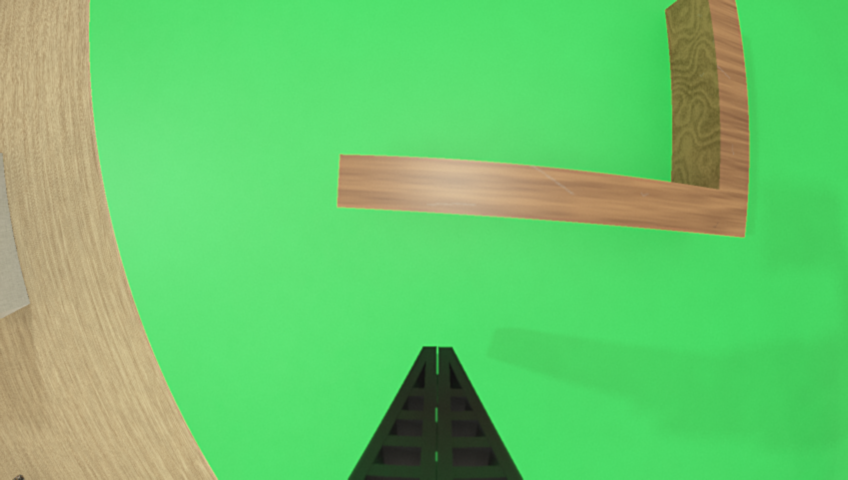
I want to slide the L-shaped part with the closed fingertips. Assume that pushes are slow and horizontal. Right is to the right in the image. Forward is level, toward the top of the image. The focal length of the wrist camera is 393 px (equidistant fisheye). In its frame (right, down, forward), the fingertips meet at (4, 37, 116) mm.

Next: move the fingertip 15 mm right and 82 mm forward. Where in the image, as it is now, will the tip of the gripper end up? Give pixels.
(490, 84)

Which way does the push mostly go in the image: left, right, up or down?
up

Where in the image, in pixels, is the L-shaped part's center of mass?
(624, 151)

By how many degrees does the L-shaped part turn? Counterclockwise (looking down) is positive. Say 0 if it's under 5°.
-28

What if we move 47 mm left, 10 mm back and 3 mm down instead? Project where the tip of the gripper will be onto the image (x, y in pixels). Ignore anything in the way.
(296, 379)
